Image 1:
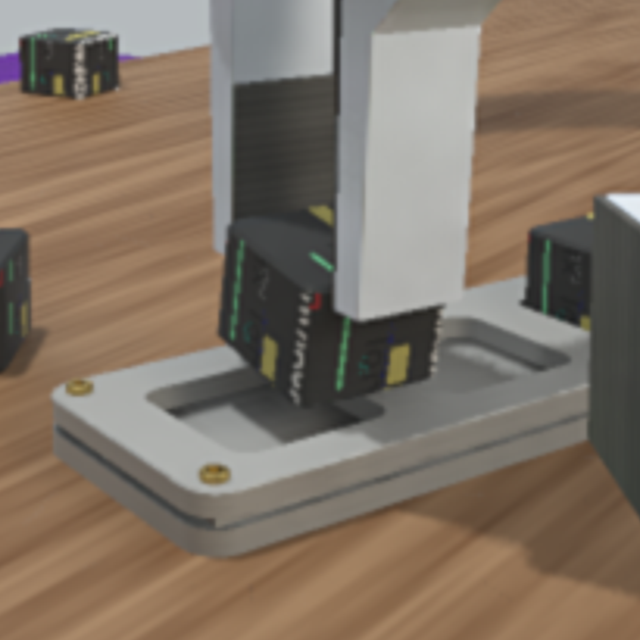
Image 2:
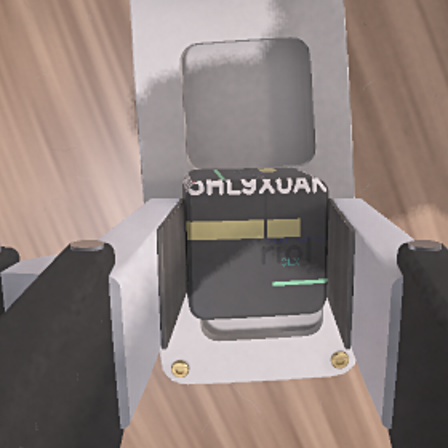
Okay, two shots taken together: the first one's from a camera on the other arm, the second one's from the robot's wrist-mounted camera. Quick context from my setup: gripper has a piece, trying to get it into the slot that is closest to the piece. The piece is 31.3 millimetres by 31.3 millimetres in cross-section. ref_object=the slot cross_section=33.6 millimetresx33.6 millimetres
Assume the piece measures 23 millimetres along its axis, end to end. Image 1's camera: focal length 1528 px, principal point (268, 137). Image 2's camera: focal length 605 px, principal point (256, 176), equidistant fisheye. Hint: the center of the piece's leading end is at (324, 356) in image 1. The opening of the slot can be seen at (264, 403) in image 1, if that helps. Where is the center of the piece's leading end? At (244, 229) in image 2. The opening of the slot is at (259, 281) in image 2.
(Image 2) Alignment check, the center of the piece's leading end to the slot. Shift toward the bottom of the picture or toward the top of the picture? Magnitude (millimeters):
Down, 15.3 mm

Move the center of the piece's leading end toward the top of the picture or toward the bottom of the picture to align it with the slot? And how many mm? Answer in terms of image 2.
Down, 15.3 mm

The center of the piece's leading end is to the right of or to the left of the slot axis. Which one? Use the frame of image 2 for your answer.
Left

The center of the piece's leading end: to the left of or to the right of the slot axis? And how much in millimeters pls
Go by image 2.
Left, 3.8 mm

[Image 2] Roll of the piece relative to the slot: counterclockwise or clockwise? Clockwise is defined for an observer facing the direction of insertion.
Clockwise

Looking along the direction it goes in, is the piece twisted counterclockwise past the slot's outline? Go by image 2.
No.

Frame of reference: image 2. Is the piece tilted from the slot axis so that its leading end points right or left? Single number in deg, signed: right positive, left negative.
-9
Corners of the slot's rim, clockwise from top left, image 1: (135, 393), (285, 357), (397, 412), (239, 457)
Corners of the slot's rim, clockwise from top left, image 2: (191, 223), (319, 215), (323, 334), (202, 341)
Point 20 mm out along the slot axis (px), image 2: (259, 305)
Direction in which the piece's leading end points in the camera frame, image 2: [-0.16, -0.12, 0.98]
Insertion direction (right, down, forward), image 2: [0.00, -0.12, 0.99]
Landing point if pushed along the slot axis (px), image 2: (244, 225)
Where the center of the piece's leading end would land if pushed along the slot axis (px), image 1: (323, 380)

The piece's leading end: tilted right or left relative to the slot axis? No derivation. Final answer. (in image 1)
Left

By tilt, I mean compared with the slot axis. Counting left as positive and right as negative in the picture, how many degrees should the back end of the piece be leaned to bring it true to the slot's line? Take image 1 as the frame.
5°
